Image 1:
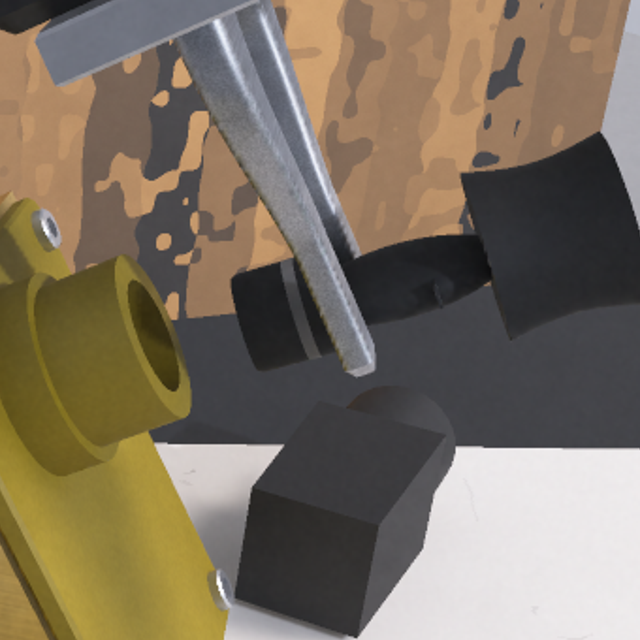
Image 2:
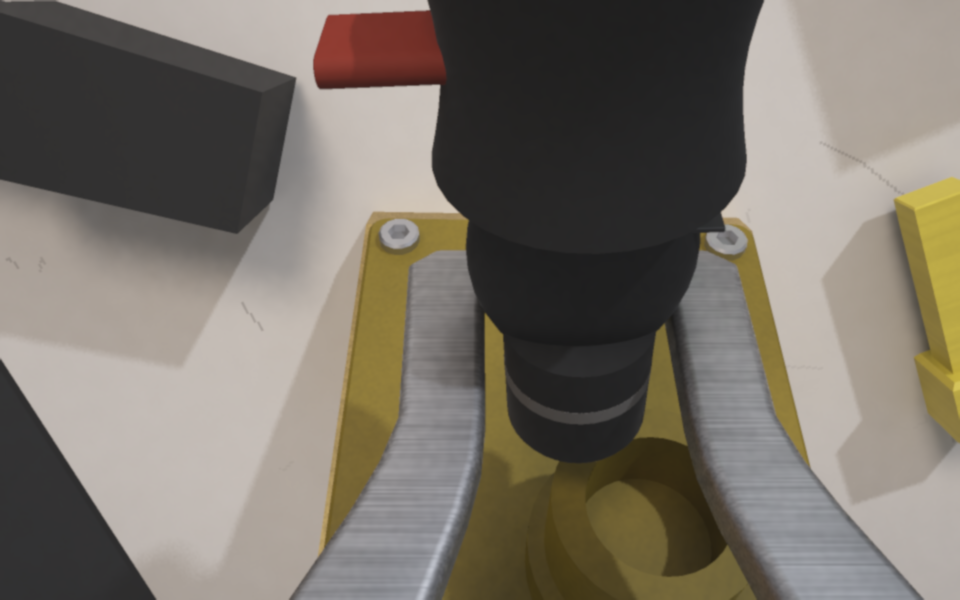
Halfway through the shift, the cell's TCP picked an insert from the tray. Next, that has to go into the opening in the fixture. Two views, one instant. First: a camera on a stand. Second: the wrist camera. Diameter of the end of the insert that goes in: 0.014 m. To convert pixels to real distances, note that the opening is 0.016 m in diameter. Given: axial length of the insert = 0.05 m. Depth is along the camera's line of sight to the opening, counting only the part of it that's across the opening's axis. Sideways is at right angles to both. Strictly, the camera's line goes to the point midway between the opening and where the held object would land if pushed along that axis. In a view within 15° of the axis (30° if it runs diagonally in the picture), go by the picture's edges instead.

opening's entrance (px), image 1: (154, 335)
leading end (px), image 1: (245, 324)
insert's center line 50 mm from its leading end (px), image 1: (624, 217)
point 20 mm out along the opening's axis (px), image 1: (295, 281)
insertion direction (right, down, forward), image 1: [-0.86, 0.35, 0.38]
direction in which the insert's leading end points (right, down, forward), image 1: [-0.91, 0.27, 0.30]
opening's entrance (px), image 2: (659, 503)
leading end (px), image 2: (575, 408)
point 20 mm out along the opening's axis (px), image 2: (699, 409)
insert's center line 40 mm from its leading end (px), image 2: (589, 56)
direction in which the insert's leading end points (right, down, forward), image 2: [0.06, 0.69, 0.72]
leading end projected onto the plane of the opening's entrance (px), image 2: (566, 451)
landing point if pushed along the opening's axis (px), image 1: (181, 348)
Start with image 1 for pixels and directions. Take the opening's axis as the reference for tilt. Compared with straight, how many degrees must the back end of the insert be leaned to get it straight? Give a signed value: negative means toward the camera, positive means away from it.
-5°
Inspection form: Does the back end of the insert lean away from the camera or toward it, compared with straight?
The back end leans 5° away from the camera.
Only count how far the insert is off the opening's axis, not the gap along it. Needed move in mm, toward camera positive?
11.0 mm
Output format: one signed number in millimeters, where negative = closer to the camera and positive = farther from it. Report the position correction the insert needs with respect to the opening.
-11.0
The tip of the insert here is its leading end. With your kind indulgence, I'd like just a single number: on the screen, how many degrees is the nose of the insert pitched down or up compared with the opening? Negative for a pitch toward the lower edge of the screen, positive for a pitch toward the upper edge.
+5°
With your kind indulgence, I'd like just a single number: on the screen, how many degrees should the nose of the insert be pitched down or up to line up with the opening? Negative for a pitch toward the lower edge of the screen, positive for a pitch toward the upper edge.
-5°
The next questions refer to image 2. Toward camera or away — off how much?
2.4 mm away from the camera.
